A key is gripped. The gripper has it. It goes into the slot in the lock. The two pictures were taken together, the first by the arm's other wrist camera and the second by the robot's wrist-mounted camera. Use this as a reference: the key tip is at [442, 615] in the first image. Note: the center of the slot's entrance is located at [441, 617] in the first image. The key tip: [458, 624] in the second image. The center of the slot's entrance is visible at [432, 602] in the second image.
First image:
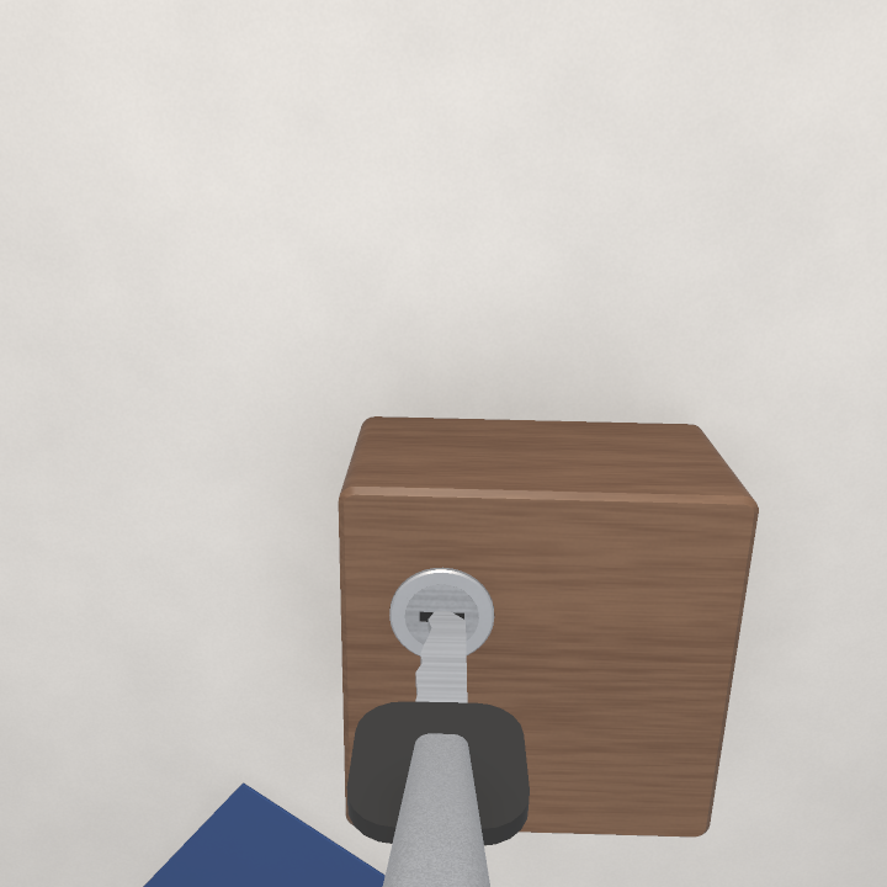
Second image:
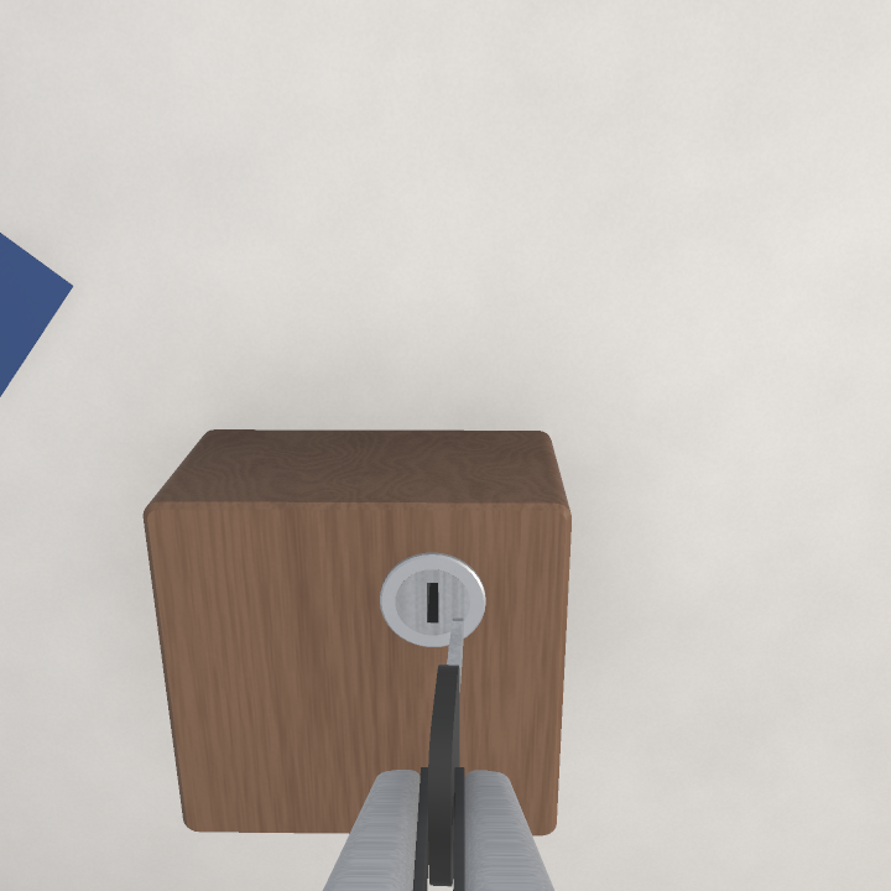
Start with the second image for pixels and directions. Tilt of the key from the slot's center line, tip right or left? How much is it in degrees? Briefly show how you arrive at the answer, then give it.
Tip at [458, 624]
50 mm back along its center line: [441, 821]
If it were straight, that would be at [456, 819]
The difference has a component of 15.1 px left
At about 7.3 px/mm, that's 15.1 / 7.3 = 2.1 mm
Its rear end leans asin(2.1 / 50) = 2° that way, so its tip points right
Answer: right, 2°
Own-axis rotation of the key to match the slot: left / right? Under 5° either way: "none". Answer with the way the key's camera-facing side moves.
none
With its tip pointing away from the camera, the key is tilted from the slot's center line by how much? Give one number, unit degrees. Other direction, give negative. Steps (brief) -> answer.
Tip at [458, 624]
50 mm back along its center line: [441, 821]
If it were straight, that would be at [456, 819]
The difference has a component of 2.8 px farther from the camera
At about 5.78 px/mm, that's 2.8 / 5.78 = 0.5 mm
Its rear end leans asin(0.5 / 50) = 1° that way, so its tip points closer to the camera
Answer: -1
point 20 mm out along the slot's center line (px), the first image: [439, 676]
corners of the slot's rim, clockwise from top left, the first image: [419, 611], [464, 612], [464, 622], [419, 621]
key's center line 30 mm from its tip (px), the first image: [439, 722]
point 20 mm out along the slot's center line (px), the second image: [429, 661]
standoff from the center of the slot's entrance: 7.6 mm
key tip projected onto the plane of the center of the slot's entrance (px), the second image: [458, 603]
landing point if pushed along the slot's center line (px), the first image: [442, 595]
